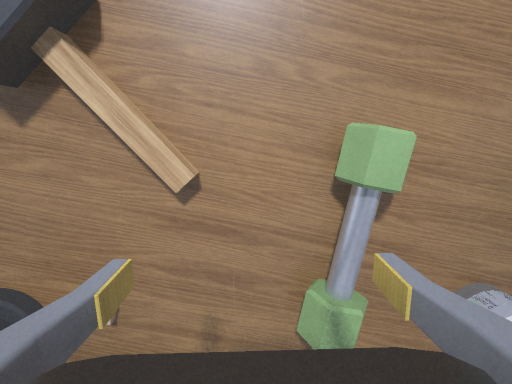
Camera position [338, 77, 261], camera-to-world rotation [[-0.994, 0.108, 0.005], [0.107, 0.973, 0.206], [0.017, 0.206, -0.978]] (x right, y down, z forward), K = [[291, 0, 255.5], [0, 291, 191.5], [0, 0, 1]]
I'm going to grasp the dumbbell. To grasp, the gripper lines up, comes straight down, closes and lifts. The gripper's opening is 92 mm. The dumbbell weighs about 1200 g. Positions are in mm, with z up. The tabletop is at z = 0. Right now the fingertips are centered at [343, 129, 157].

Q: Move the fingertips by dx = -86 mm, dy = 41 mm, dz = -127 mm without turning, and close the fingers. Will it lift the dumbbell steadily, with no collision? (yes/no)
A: no
